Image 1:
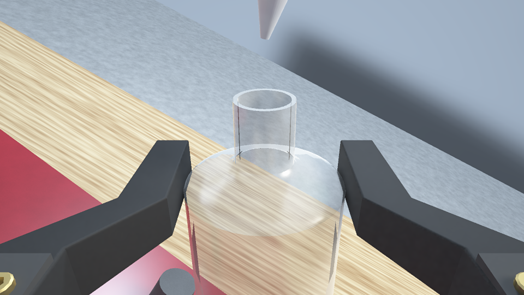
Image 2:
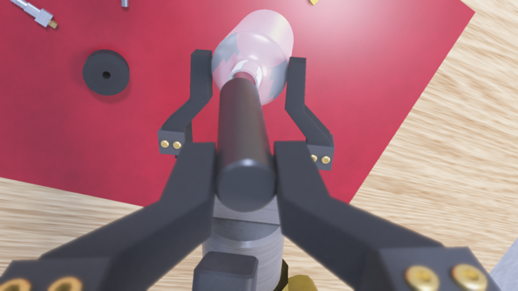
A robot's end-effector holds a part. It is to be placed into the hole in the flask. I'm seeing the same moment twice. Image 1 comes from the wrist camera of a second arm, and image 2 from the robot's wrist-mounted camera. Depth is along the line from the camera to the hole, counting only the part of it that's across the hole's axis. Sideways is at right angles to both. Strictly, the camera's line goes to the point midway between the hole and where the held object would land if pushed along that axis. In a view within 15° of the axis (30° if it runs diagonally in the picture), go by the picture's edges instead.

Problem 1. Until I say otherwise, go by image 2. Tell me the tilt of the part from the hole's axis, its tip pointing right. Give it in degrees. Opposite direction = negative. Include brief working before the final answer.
Tip at (238, 83)
50 mm back along its center line: (241, 126)
If it were straight, that would be at (216, 125)
The difference has a component of 23.4 px right
At about 2.7 px/mm, that's 23.4 / 2.7 = 8.7 mm
Its tail end leans asin(8.7 / 50) = 10° that way, so its tip points left
Answer: -10
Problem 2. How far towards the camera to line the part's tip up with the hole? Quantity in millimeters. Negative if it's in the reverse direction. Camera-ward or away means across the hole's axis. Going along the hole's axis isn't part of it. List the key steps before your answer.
Image 2: tip at (238, 83), hole at (242, 84)
Image 1: tip at (264, 38), hole at (264, 99)
Let g be the gap along the axis, d the offset away from image 2's camera, and s the offset to the right in image 2
s ≈ -2.1 mm
In image 2 it looks 0.6 mm out along the axis: 0.35 g + 0.94 d + 0.01 s = 0.6
In image 1 it looks 15.3 mm out along the axis: 0.94 g - 0.31 d - 0.14 s = 15.3
Solving: g = 14.4 mm, d = -4.7 mm
Answer: -4.7
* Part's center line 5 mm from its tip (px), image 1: (268, 18)
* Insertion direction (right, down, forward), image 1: [0.00, 0.89, 0.46]
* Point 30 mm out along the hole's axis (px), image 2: (232, 104)
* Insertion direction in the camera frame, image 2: [0.11, -0.46, 0.88]
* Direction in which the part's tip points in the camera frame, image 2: [-0.08, -0.47, 0.88]
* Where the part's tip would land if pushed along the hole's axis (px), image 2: (242, 75)
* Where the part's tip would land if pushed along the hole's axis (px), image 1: (264, 92)
